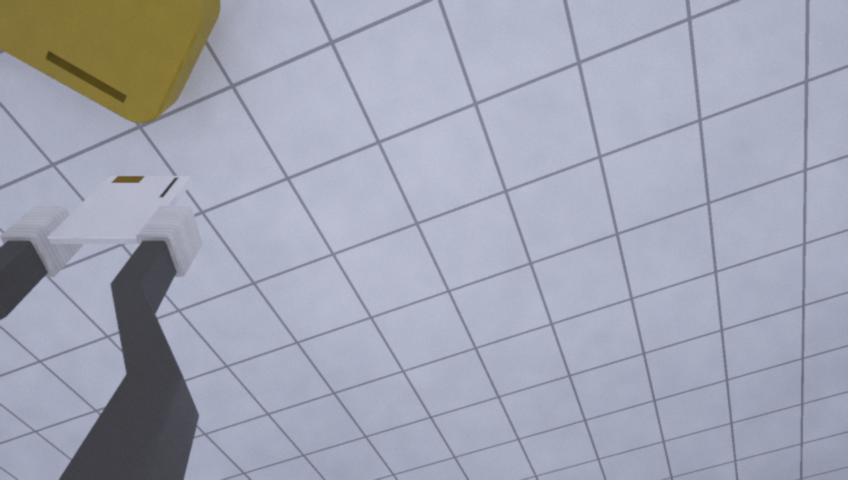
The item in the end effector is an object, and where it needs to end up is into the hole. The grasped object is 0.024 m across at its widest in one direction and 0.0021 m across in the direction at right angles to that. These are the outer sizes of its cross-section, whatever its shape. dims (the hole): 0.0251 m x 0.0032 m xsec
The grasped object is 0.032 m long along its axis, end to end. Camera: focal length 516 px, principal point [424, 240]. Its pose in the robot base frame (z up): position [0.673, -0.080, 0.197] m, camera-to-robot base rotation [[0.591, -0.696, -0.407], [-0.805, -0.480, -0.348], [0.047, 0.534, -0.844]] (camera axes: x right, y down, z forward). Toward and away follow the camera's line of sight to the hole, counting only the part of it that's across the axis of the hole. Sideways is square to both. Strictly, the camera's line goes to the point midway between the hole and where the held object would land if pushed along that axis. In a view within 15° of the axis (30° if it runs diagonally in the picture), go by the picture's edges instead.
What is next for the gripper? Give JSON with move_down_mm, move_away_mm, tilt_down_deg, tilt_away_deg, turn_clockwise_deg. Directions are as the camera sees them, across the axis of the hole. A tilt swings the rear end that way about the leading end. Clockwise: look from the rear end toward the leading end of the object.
{"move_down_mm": -33.1, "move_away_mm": 12.5, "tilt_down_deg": -1, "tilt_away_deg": -4, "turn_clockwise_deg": 36}

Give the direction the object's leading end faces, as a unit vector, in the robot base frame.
[0.07, 0.00, -1.00]

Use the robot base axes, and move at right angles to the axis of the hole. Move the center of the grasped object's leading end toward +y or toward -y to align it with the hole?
+y

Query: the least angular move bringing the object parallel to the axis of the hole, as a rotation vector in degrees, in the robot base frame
[0, 4, 0]

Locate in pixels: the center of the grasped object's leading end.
[151, 178]

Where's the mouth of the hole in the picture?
[87, 77]

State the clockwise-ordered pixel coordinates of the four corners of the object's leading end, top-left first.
[110, 175], [190, 175], [192, 181], [112, 181]

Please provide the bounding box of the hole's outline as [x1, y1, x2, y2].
[45, 50, 126, 103]

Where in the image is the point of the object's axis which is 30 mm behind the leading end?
[100, 236]

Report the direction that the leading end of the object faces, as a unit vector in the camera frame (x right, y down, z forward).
[0.00, -0.58, 0.81]

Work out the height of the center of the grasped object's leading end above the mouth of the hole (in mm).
33.8 mm

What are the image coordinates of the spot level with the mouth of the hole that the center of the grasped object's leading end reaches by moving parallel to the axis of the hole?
[189, 137]

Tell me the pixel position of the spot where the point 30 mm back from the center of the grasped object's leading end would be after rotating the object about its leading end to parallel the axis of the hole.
[103, 230]
